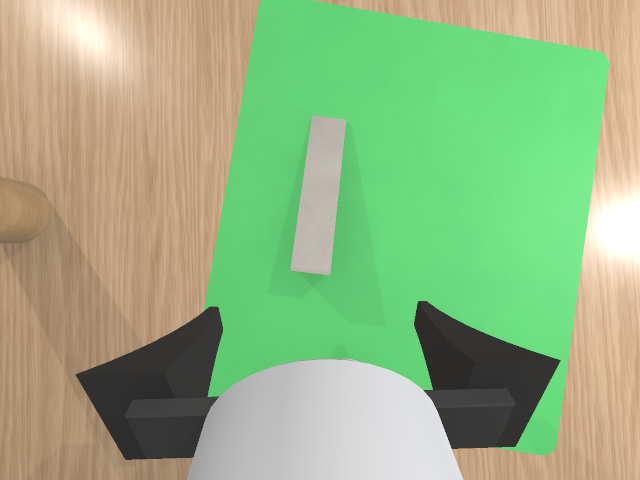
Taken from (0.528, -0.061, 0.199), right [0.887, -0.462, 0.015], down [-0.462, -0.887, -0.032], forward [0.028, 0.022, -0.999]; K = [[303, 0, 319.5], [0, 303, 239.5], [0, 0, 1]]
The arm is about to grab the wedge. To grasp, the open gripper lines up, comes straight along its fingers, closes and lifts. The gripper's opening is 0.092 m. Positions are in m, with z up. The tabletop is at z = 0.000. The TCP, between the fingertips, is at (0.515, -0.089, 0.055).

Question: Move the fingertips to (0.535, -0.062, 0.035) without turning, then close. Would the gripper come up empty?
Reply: Yes

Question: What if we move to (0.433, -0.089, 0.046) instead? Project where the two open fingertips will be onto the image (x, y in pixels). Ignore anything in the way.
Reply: (76, 392) and (263, 386)

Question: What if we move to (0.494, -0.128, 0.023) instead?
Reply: (236, 384) and (397, 379)

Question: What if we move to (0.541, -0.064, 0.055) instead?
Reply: (245, 247) and (438, 242)

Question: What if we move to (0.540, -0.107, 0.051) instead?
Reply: (285, 325) and (474, 320)
